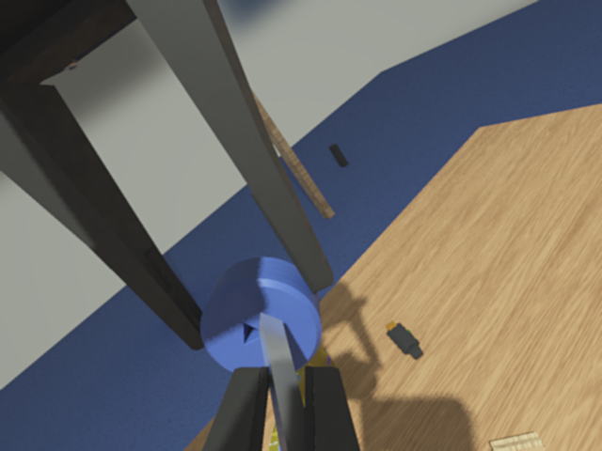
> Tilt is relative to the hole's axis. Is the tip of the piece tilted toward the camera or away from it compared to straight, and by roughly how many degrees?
Toward the camera, 7°

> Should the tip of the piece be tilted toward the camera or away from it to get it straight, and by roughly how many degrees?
Away from the camera, 7°

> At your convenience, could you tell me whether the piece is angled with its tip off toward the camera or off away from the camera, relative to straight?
Toward

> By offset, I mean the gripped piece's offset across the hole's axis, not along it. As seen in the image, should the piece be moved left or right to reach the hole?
Left

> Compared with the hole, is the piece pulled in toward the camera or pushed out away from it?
Pulled in

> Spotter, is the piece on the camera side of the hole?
Yes

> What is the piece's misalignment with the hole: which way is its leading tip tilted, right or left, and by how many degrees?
Left, 15 degrees

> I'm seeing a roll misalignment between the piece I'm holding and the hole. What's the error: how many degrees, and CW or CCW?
5° CW
